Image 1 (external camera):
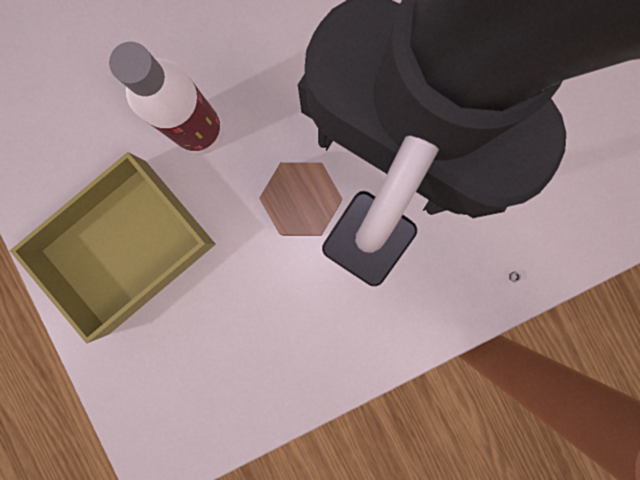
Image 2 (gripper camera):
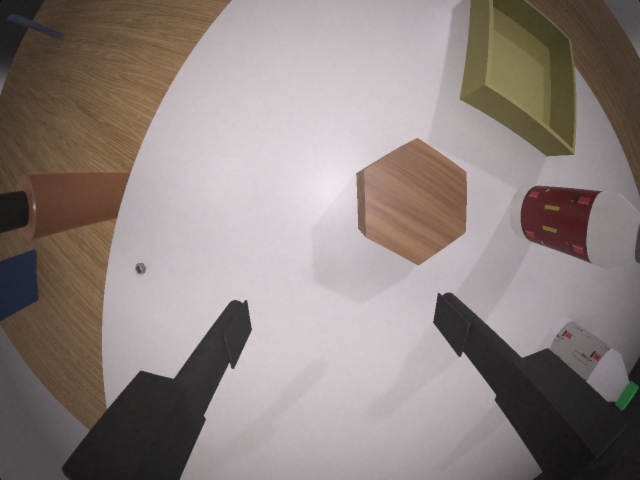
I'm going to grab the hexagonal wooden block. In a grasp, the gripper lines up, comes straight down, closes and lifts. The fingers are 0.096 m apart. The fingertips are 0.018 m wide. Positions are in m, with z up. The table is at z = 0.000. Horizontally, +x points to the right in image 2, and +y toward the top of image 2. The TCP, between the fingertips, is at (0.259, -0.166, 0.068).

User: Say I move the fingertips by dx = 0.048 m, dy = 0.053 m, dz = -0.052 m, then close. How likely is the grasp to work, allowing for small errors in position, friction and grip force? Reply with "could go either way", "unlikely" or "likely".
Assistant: likely
